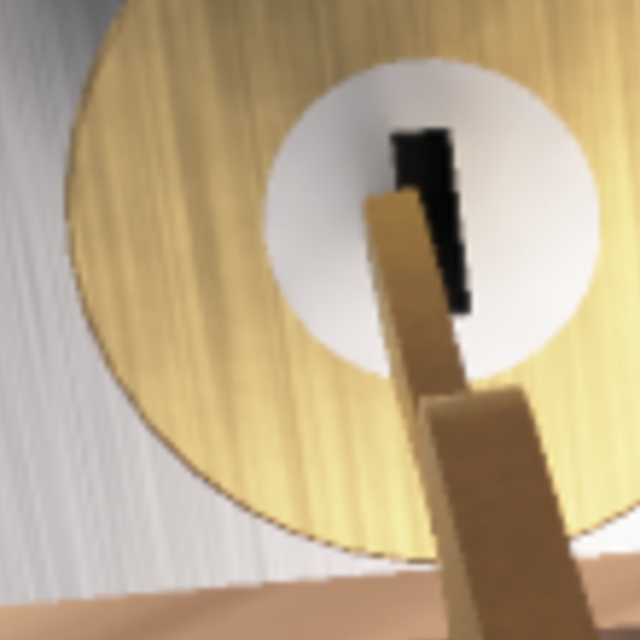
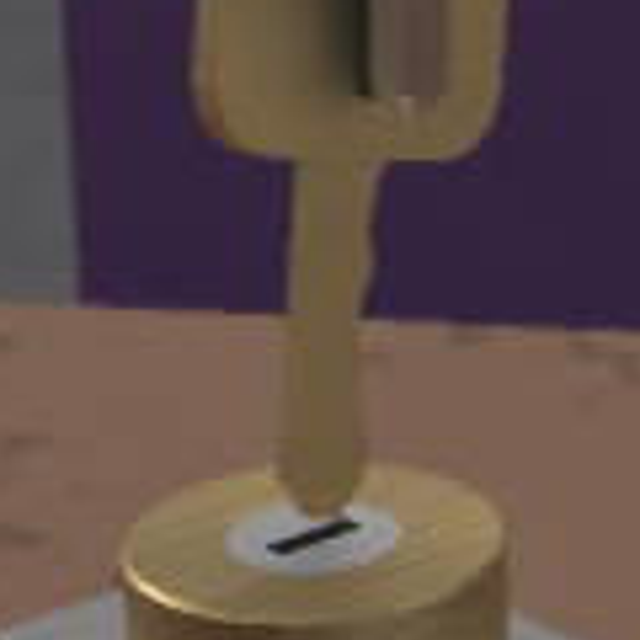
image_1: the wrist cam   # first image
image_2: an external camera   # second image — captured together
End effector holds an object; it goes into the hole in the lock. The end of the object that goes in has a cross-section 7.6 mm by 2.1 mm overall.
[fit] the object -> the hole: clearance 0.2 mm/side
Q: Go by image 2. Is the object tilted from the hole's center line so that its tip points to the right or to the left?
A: Left
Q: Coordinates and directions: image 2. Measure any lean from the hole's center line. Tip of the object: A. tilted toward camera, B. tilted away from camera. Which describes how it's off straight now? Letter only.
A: A
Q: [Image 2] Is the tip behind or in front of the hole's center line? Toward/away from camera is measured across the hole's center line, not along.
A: In front
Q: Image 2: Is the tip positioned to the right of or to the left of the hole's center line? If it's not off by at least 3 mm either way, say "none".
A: none
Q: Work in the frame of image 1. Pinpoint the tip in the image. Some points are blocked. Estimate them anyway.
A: [391, 236]
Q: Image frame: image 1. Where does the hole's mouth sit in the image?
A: [431, 224]
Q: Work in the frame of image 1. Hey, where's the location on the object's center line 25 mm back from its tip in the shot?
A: [485, 609]
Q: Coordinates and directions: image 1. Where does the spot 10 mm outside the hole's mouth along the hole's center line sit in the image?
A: [415, 302]
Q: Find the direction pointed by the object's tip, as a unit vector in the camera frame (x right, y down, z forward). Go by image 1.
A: [-0.15, -0.61, 0.78]
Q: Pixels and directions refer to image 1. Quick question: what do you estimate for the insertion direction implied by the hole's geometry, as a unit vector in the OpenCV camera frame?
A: [0.05, -0.41, 0.91]
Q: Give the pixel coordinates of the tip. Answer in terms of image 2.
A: [320, 517]
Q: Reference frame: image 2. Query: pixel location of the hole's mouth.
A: [314, 537]
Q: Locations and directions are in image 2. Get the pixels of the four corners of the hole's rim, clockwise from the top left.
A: [263, 547], [346, 518], [364, 527], [282, 556]
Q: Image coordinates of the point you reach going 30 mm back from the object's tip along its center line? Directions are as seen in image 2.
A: [346, 131]
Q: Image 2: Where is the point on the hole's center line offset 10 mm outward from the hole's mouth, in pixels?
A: [309, 418]
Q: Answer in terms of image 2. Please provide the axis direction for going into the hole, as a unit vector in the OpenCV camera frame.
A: [0.01, 0.95, 0.30]
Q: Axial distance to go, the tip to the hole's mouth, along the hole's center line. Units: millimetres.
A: 2.2 mm
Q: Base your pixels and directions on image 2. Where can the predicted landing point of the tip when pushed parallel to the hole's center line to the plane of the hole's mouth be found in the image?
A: [321, 544]
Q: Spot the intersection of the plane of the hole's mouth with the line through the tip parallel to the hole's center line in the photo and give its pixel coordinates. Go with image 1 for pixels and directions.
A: [395, 220]
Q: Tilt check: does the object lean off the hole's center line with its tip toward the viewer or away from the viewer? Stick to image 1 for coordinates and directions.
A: Toward
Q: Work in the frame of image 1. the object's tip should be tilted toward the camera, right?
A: no
